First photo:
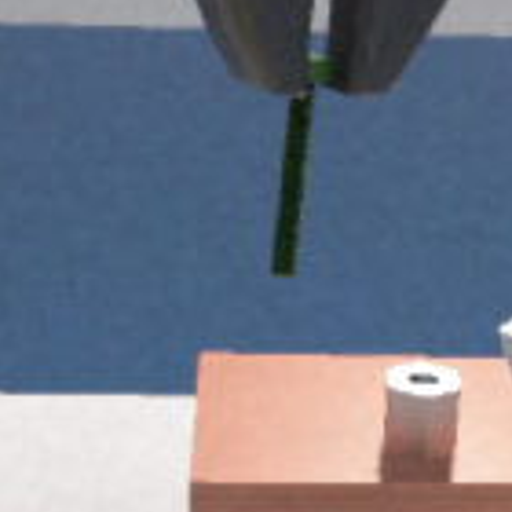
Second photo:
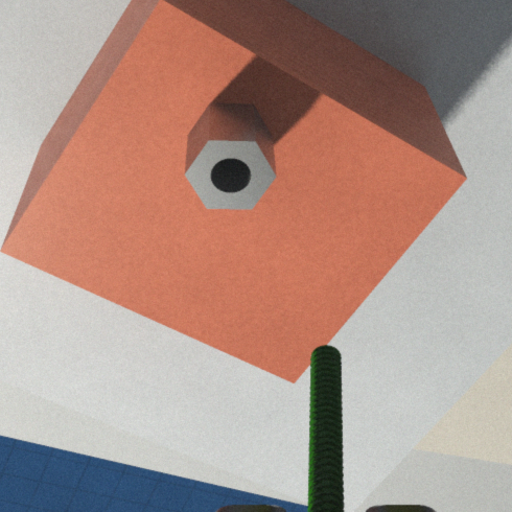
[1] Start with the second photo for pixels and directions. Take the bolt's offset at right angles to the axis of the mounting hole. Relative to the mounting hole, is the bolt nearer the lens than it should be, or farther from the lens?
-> Farther
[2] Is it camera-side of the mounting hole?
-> No.
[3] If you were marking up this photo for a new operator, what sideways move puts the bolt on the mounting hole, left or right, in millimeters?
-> Left, 10 mm
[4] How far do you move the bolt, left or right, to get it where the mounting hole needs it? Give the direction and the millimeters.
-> 10 mm left
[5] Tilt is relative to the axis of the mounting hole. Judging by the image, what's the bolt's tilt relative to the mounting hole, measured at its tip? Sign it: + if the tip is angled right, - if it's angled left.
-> 6°
